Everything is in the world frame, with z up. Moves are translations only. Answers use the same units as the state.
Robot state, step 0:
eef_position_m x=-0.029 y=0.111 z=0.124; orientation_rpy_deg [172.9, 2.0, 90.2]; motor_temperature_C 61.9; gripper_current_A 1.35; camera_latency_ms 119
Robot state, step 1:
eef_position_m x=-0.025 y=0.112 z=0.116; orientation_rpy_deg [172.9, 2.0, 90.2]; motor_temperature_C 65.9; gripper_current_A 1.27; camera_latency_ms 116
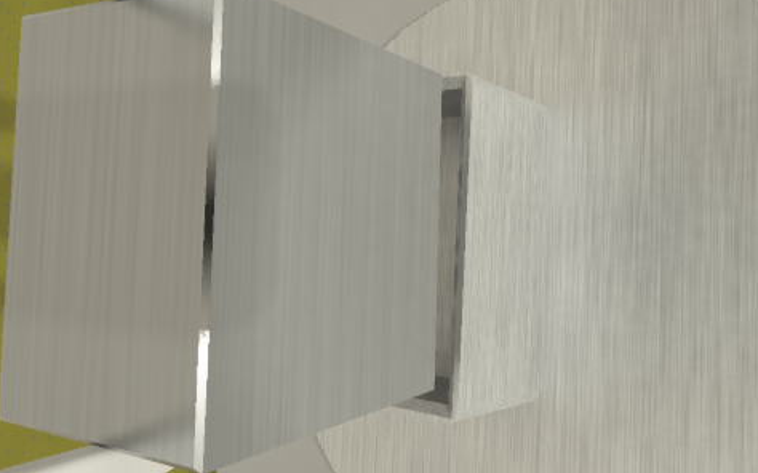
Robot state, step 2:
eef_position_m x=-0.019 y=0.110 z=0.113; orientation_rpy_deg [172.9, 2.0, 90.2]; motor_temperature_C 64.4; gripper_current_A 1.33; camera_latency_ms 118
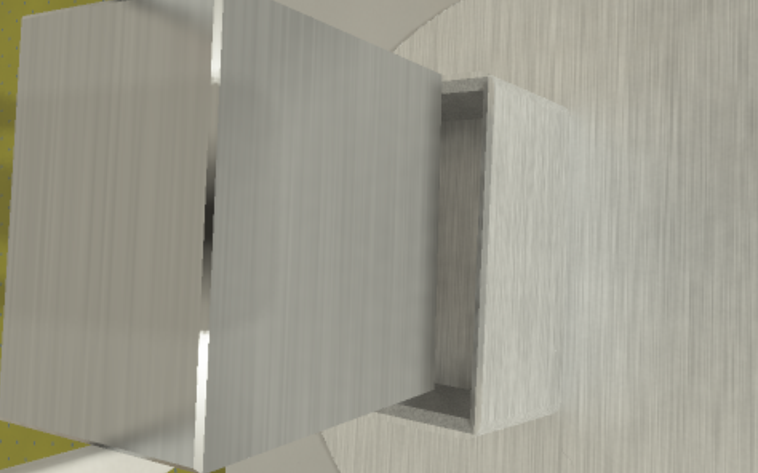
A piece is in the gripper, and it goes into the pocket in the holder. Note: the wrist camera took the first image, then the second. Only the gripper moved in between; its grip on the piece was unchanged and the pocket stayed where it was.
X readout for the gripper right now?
-0.019
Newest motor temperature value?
64.4 C
